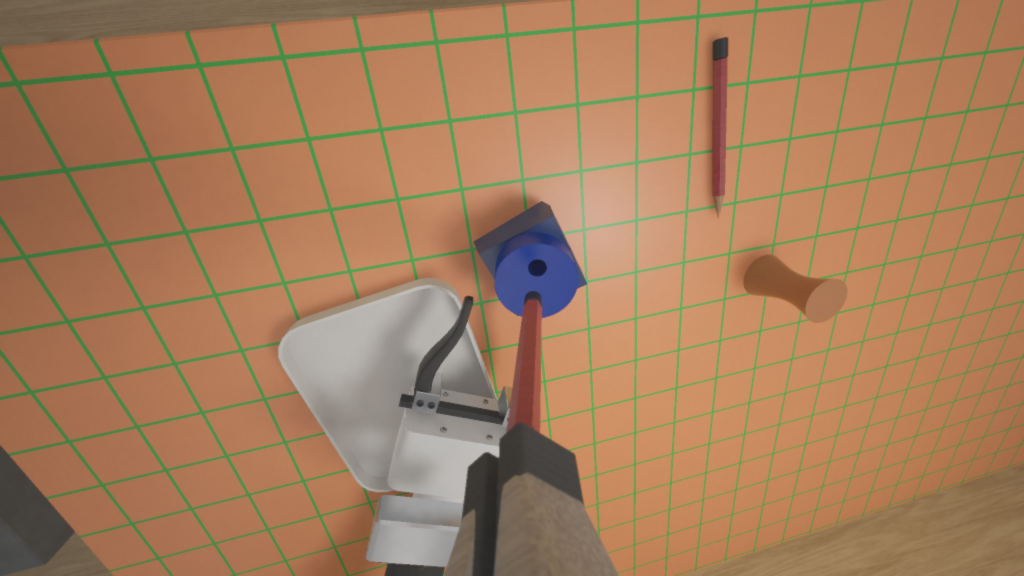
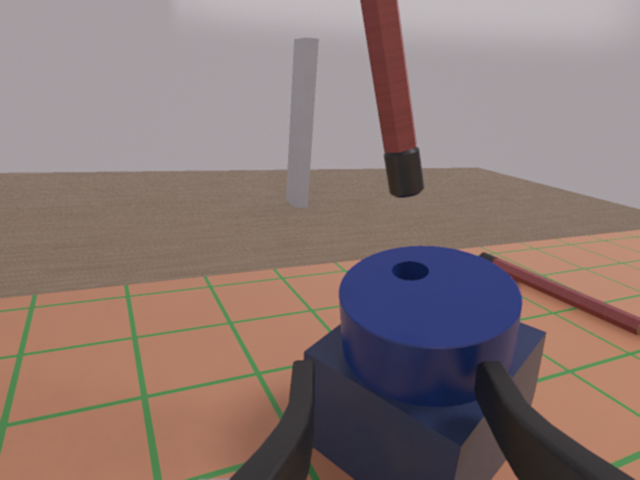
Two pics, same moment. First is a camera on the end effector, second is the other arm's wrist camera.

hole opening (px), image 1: (537, 268)
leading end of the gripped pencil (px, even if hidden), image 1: (533, 298)
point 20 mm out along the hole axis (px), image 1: (539, 282)
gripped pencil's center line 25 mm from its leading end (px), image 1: (531, 316)
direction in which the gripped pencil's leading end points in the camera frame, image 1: [0.08, -0.33, 0.94]
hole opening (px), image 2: (410, 270)
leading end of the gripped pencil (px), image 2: (407, 193)
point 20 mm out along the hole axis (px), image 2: (411, 215)
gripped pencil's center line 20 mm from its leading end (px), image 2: (397, 123)
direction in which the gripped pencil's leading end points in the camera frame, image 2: [0.21, 0.91, 0.36]
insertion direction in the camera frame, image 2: [0.08, 0.88, 0.47]
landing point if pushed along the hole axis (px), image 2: (406, 281)
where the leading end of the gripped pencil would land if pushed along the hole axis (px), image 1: (530, 275)
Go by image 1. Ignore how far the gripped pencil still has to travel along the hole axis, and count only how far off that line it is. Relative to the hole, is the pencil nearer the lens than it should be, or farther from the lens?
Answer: Farther
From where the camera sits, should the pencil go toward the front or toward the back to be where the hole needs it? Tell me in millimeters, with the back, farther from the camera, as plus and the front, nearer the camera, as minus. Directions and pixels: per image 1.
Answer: -4.6 mm
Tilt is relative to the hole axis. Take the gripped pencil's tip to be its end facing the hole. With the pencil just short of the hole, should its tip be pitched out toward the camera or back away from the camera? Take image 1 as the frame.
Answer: Out toward the camera
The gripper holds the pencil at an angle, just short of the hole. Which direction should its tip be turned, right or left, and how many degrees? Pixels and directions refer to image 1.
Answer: Left, 4 degrees
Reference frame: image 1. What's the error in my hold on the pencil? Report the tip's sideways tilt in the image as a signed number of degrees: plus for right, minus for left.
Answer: 4°
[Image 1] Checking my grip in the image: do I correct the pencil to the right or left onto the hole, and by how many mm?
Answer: Right, 5.1 mm
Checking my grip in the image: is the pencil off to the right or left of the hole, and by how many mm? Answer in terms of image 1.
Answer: Left, 5.1 mm
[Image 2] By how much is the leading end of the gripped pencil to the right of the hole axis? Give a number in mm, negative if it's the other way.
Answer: -1.2
